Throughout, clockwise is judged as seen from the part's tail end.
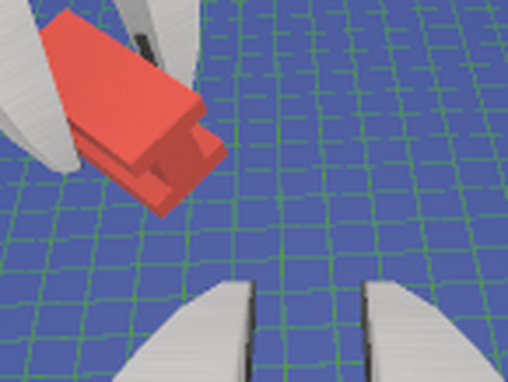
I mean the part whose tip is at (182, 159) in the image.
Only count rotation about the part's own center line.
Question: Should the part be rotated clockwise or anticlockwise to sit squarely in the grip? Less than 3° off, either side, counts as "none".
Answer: Anticlockwise
